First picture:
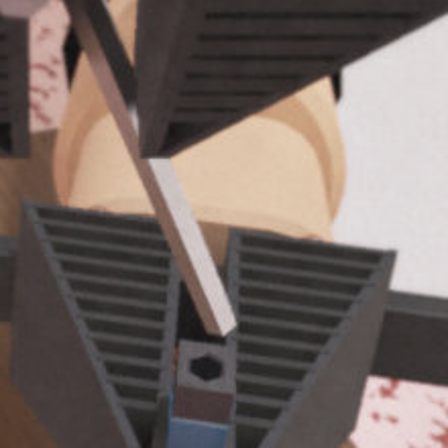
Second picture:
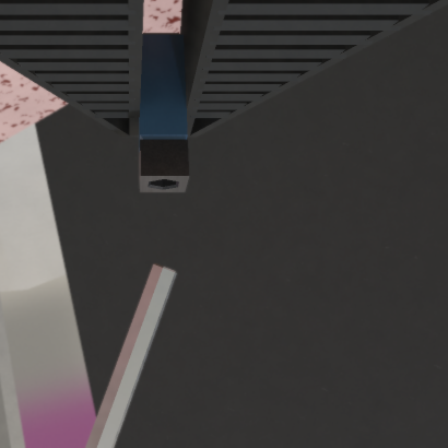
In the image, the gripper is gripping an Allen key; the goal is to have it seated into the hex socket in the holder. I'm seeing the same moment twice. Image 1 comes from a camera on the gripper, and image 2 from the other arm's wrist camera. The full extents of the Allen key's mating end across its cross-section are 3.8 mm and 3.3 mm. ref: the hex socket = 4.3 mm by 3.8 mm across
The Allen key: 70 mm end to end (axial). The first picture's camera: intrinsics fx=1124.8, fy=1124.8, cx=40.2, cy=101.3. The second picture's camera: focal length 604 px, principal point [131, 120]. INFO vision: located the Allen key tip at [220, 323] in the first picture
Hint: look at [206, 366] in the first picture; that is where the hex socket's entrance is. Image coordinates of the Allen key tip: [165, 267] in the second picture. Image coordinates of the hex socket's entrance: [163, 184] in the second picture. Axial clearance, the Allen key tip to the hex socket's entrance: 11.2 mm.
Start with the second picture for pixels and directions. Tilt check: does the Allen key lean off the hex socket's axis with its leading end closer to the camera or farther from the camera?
closer
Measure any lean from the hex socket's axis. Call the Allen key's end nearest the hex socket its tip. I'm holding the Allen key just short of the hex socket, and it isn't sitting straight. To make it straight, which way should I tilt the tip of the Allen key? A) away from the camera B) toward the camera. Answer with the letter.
A
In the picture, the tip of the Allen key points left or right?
right
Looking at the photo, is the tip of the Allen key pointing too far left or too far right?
It's pointing too far right.
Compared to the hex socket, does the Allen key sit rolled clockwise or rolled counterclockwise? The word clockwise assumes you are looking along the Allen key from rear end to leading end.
counterclockwise
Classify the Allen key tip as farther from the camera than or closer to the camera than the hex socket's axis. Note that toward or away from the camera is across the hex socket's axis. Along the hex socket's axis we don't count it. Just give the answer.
farther
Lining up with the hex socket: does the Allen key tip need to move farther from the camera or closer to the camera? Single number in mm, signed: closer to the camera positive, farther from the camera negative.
4
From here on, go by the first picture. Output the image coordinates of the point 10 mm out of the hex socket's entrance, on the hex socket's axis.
[217, 306]
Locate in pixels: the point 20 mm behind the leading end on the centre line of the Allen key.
[173, 211]
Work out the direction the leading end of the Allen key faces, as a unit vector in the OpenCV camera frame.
[0.34, 0.69, 0.63]
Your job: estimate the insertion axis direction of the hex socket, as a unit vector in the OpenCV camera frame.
[-0.05, 0.83, 0.56]
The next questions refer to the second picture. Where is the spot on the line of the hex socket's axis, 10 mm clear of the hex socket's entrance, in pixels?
[165, 253]
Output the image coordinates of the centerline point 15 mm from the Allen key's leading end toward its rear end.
[128, 370]
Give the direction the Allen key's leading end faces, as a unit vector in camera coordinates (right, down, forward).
[0.36, -0.91, 0.20]
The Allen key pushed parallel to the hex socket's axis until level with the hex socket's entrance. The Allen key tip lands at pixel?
[164, 192]
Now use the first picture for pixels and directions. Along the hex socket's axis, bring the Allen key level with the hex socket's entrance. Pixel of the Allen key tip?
[207, 390]
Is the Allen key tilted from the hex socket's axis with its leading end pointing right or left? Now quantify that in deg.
20° right
